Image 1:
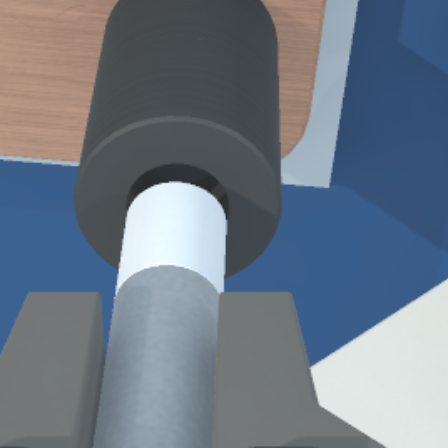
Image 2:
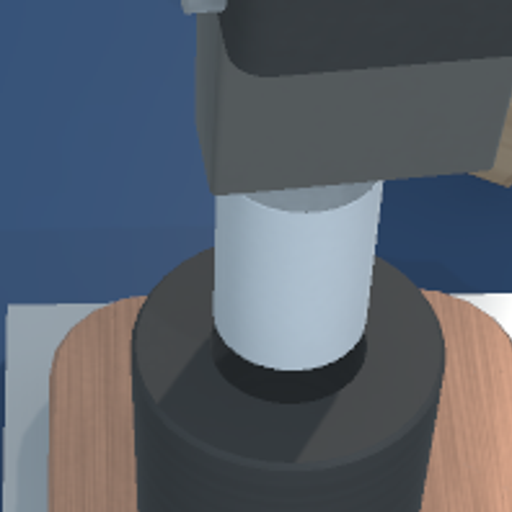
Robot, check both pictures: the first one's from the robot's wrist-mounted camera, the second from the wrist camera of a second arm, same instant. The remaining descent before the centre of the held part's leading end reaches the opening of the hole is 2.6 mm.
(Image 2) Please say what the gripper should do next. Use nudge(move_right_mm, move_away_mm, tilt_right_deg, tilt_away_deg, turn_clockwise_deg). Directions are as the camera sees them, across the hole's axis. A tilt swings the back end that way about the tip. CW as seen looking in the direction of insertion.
nudge(0.0, 0.0, 0, 0, 0)
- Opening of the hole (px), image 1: (177, 206)
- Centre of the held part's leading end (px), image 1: (176, 221)
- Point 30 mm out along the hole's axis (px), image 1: (161, 404)
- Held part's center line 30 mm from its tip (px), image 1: (157, 423)
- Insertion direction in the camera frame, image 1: [-0.01, -0.50, 0.86]
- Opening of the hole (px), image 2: (288, 343)
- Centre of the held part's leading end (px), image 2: (289, 316)
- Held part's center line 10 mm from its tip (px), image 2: (297, 206)
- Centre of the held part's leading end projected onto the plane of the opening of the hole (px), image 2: (288, 343)
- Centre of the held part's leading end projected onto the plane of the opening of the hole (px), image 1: (177, 206)
